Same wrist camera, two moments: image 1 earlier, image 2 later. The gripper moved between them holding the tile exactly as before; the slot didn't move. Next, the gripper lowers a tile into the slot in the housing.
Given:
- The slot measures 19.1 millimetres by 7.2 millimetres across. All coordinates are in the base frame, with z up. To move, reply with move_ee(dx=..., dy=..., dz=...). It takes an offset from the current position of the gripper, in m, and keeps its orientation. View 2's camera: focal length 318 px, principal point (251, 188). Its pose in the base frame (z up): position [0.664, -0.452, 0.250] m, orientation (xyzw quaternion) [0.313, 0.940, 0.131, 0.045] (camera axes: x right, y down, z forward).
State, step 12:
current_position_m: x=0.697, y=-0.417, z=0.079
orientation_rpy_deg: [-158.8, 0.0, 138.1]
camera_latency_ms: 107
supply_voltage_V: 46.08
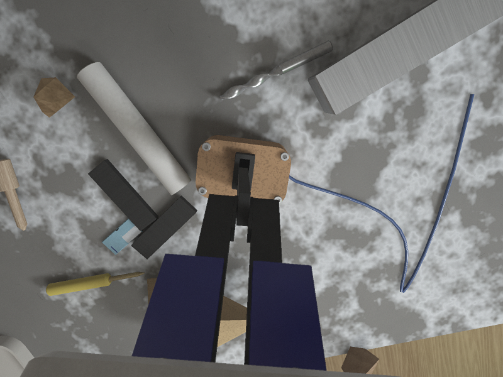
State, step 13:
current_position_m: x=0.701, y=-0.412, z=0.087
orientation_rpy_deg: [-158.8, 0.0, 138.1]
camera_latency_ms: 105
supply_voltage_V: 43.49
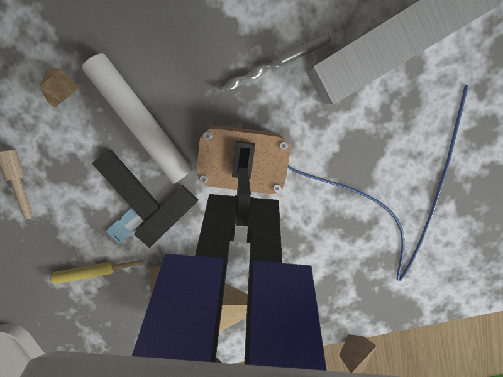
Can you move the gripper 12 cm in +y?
move_ee(dx=0.000, dy=0.120, dz=0.000)
